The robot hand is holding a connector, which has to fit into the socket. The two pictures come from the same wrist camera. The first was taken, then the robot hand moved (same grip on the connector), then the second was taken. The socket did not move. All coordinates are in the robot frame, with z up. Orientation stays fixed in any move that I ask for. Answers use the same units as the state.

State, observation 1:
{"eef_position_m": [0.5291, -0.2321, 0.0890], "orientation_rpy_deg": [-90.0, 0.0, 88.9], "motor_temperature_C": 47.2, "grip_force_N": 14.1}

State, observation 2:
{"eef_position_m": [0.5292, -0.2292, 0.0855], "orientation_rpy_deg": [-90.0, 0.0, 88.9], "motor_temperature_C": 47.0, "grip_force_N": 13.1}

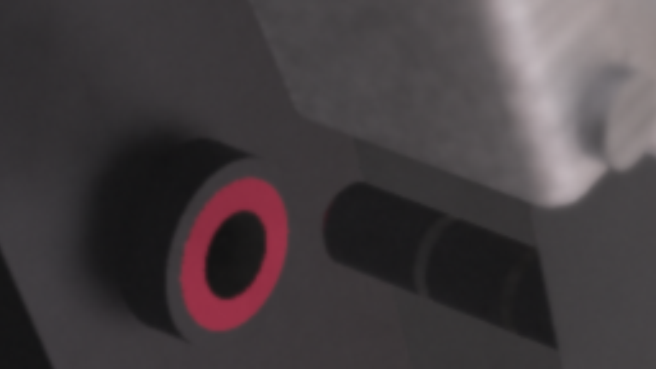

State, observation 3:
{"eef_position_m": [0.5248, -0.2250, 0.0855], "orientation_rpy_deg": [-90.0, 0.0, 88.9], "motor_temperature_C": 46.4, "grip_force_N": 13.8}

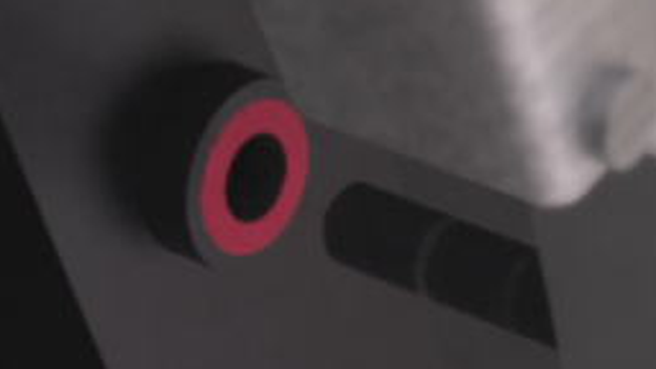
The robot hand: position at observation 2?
[0.5292, -0.2292, 0.0855]

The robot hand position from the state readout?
[0.5248, -0.2250, 0.0855]

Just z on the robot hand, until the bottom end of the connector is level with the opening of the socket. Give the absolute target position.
[0.5248, -0.2250, 0.0770]

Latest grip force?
13.8 N
